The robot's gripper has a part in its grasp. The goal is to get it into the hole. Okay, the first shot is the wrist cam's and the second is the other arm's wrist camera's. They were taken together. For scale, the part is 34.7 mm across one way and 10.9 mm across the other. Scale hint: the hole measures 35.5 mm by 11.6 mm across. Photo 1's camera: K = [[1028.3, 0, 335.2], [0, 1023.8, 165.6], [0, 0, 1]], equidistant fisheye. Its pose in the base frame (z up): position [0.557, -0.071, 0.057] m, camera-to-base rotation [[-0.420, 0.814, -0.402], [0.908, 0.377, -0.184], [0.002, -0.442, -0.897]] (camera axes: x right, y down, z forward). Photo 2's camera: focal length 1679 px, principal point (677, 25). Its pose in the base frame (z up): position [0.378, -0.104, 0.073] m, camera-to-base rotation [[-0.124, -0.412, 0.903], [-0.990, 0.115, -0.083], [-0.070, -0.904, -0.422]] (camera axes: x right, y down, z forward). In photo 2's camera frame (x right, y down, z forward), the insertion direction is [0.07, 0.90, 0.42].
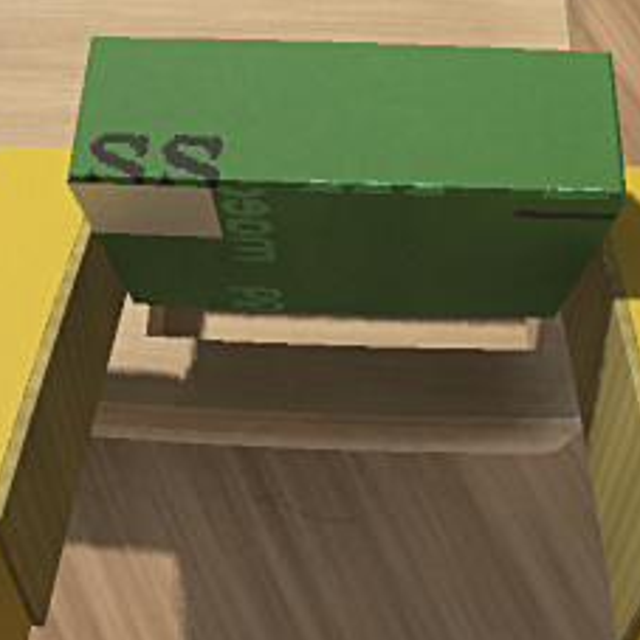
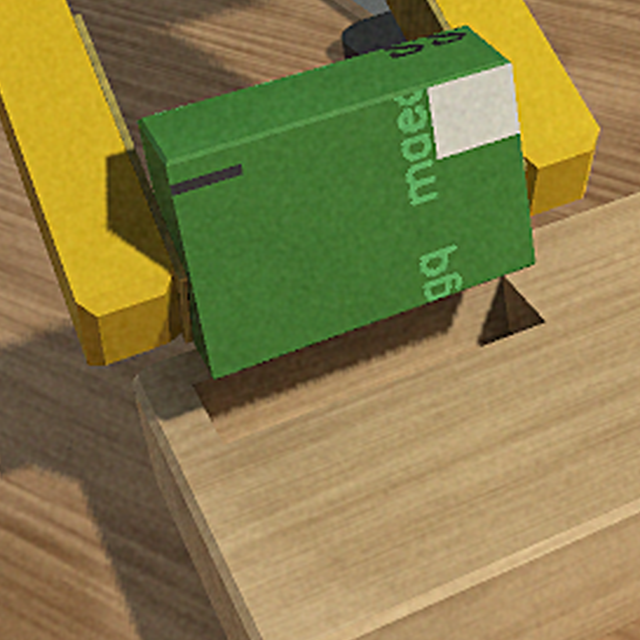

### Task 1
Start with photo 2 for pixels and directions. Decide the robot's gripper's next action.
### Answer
It's lined up and straight, so slide it straight in.

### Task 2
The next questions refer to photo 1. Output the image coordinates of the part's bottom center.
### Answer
(345, 253)

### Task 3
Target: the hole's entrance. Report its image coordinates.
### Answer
(346, 283)

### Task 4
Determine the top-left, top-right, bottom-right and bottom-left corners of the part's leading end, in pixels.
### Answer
(148, 188), (547, 201), (552, 319), (135, 306)

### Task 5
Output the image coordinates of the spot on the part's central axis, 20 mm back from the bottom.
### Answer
(348, 144)

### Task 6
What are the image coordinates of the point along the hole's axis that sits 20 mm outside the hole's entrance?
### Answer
(349, 191)

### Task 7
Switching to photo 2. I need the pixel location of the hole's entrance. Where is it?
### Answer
(372, 353)

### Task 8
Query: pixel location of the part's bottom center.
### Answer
(363, 297)

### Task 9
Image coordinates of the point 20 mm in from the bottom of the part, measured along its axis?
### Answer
(334, 128)

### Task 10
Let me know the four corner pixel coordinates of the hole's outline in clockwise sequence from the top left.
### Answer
(192, 384), (501, 273), (546, 322), (223, 444)

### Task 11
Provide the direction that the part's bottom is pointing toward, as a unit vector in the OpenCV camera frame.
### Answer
[0.07, 0.90, 0.42]

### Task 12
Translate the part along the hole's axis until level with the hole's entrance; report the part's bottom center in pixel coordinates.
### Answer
(373, 353)

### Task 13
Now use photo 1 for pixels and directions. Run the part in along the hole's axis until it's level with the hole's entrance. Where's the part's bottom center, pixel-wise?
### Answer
(345, 282)
